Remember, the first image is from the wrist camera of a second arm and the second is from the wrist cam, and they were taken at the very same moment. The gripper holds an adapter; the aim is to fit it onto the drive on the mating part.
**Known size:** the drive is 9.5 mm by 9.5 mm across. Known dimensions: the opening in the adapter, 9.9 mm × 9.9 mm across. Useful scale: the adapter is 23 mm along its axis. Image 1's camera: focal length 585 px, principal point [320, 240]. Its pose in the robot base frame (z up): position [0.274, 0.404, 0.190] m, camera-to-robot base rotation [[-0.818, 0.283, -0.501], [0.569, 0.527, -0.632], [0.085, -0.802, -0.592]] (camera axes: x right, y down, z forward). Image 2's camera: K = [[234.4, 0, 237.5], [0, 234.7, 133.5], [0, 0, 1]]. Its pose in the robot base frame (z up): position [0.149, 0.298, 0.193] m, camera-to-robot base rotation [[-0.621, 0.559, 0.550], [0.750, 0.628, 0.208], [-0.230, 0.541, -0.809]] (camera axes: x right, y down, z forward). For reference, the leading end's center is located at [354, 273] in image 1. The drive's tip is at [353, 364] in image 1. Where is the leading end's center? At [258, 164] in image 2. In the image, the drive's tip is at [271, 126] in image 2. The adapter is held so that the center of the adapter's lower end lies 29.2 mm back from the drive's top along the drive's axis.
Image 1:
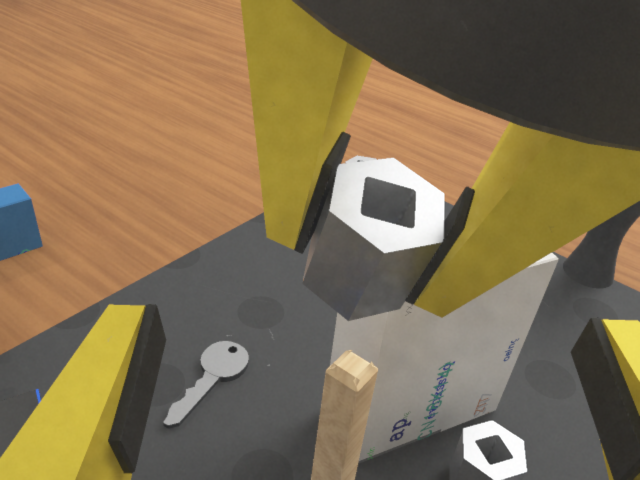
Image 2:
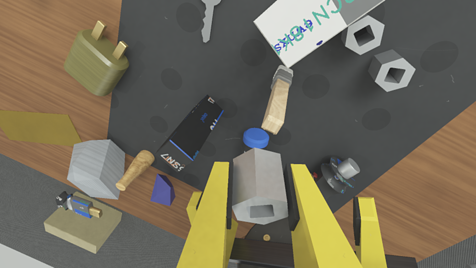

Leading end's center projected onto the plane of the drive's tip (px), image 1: [339, 368]
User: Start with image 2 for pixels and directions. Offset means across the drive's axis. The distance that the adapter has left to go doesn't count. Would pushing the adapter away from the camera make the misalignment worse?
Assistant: Yes
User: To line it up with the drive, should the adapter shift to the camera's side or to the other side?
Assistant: the camera's side
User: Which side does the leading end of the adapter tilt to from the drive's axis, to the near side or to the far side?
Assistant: Near side
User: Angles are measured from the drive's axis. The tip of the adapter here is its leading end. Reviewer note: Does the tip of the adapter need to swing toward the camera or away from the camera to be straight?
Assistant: The tip needs to swing 10° away from the camera.
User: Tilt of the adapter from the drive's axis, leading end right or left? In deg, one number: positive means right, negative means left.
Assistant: -13
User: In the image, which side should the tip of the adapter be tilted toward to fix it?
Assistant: Right
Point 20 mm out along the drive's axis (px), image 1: [364, 302]
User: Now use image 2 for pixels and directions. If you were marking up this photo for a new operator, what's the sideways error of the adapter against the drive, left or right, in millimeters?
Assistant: Left, 2.5 mm
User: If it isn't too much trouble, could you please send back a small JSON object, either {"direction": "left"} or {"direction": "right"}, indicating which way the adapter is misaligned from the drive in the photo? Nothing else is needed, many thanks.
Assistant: {"direction": "left"}
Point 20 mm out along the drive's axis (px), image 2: [267, 148]
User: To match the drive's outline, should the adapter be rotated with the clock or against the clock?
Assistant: with
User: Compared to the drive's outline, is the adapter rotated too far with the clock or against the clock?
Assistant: against
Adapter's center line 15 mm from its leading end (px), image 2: [259, 193]
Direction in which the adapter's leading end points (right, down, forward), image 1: [-0.23, 0.61, 0.76]
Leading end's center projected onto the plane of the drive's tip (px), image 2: [266, 129]
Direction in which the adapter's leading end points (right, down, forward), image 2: [0.02, -0.71, 0.70]
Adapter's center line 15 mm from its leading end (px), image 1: [376, 228]
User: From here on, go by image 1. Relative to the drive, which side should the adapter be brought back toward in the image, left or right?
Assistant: Right
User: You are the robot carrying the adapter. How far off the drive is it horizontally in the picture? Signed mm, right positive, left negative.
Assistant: -3.0 mm
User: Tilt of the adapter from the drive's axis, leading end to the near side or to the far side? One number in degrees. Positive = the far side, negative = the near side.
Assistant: 13
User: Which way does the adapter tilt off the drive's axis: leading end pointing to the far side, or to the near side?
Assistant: Far side
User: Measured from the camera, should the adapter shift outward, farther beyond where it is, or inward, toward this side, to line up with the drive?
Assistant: Outward
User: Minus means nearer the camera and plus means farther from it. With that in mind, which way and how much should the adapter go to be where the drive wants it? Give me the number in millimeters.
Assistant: +2.1 mm
